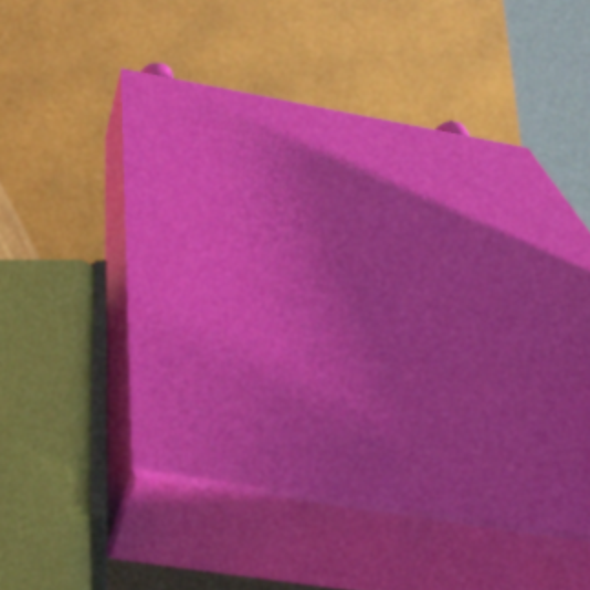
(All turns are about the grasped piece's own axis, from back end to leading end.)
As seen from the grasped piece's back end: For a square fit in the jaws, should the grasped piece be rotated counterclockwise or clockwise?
counterclockwise
